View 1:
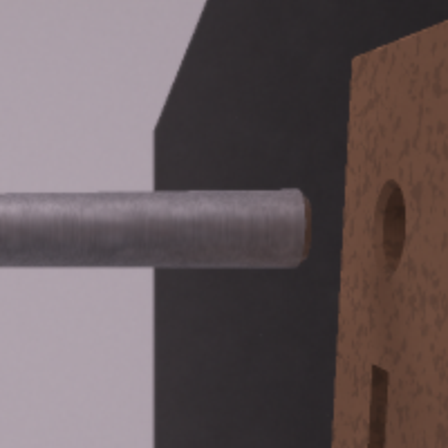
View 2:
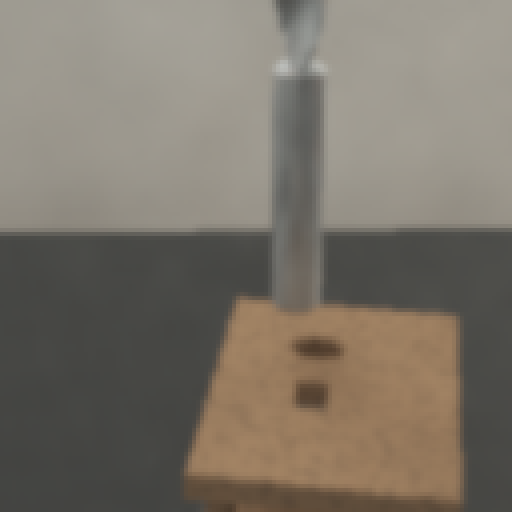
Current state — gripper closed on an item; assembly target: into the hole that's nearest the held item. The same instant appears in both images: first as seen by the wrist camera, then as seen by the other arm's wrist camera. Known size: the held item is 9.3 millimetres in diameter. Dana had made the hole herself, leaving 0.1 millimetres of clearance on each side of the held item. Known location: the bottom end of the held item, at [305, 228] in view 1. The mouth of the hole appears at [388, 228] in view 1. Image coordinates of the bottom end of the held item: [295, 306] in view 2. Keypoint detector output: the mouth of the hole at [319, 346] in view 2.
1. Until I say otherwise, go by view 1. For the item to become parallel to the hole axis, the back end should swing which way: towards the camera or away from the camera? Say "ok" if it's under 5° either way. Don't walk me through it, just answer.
ok
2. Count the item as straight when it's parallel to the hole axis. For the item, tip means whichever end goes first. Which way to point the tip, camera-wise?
Away from the camera.
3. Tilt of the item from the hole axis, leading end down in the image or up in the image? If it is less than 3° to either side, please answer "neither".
neither
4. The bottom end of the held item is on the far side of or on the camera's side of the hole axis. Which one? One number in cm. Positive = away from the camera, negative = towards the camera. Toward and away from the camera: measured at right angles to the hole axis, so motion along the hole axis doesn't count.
0.49
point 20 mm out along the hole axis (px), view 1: [209, 228]
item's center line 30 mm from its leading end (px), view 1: [52, 230]
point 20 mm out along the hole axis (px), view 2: [326, 248]
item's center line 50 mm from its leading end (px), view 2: [299, 45]
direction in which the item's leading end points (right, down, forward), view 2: [0.03, 0.91, 0.41]
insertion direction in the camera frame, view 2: [-0.01, 0.91, 0.41]
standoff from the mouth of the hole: 0.80 cm
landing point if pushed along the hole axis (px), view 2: [293, 344]
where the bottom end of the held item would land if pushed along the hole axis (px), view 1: [374, 228]
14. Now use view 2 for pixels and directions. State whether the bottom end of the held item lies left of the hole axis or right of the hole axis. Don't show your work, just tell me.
left
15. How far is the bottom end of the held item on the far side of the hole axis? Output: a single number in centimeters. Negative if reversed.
0.01
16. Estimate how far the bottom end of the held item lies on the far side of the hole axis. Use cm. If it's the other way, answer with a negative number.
0.01
